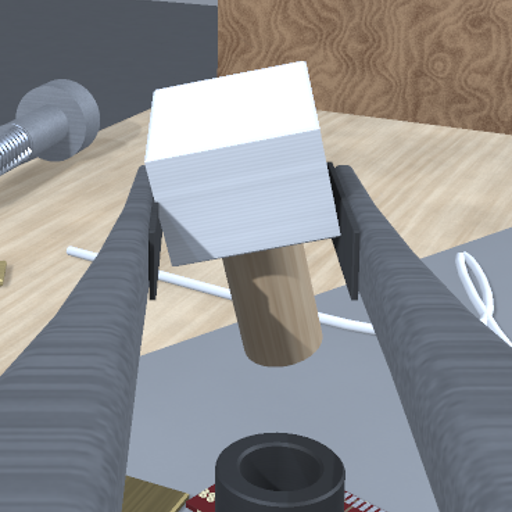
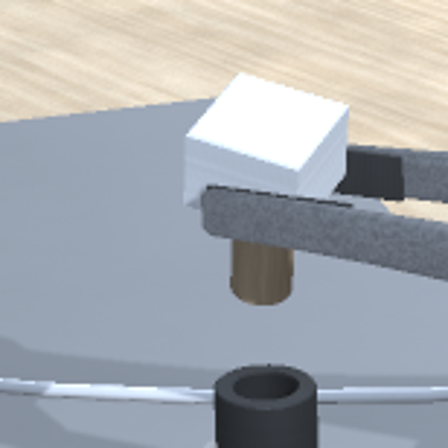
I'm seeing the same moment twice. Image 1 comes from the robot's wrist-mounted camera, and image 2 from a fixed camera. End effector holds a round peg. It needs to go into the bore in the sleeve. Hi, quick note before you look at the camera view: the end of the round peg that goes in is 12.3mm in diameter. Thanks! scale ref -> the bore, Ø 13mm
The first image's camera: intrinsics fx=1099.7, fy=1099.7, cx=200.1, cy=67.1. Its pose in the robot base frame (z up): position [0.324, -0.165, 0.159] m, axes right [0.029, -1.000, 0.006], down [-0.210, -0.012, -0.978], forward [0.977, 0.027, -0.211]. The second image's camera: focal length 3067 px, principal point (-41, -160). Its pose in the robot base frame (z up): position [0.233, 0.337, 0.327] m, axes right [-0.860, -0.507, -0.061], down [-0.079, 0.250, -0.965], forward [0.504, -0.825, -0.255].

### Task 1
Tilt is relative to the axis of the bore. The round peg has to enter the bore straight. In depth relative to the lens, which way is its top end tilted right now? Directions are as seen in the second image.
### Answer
Toward the lens

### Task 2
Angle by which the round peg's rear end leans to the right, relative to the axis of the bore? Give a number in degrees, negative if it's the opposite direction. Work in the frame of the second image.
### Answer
3

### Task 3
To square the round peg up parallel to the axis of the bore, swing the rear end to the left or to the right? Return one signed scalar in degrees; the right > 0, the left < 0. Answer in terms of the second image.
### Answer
-3
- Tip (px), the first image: (283, 341)
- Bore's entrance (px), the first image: (280, 465)
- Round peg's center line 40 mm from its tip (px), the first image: (230, 110)
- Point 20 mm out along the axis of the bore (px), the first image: (282, 349)
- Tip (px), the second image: (261, 286)
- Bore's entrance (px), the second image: (265, 385)
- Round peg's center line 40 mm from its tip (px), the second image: (267, 122)
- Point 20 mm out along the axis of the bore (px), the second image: (261, 292)
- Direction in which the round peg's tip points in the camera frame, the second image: [0.02, 0.86, 0.51]
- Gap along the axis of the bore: 21.4 mm
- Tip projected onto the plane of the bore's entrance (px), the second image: (265, 385)
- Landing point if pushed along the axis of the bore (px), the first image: (280, 465)

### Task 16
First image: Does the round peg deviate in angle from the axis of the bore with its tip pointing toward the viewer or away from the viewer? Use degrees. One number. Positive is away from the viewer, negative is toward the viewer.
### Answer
11

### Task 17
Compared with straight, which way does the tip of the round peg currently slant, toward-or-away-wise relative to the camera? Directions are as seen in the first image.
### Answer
Away from the camera
